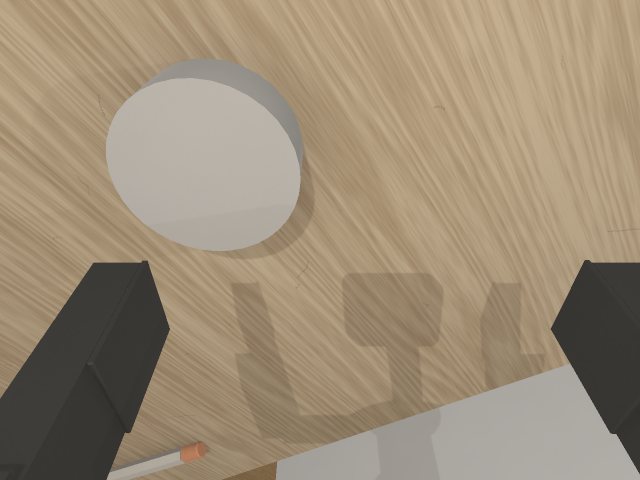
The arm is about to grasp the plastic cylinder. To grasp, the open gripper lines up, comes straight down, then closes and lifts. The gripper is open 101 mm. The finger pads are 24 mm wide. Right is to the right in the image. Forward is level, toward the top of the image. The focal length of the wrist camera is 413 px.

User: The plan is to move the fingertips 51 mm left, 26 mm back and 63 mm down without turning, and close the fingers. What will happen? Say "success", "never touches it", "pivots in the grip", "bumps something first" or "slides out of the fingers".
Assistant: slides out of the fingers

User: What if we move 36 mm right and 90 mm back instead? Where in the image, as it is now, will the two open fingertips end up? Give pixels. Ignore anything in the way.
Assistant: [309, 466] and [575, 467]

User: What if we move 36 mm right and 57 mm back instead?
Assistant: [306, 420] and [611, 421]

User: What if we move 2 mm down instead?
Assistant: [162, 291] and [562, 291]

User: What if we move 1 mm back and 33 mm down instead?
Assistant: [193, 223] and [515, 223]
